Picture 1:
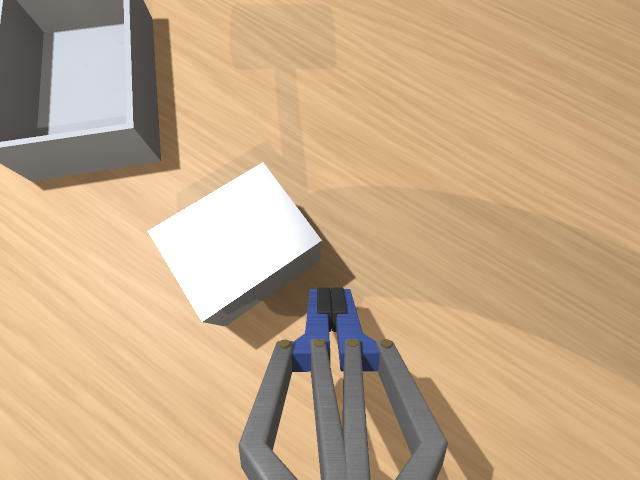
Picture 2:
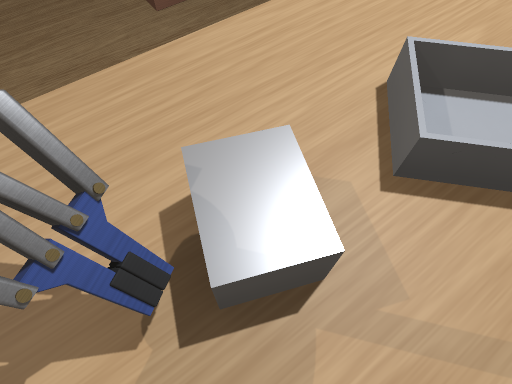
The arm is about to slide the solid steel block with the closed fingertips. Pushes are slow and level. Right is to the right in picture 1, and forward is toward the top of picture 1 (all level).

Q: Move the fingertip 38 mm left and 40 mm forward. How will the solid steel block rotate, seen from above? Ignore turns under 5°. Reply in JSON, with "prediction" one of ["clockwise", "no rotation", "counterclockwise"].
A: {"prediction": "counterclockwise"}

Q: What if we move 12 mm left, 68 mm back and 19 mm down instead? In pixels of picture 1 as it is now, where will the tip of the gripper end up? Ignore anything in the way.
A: [309, 419]
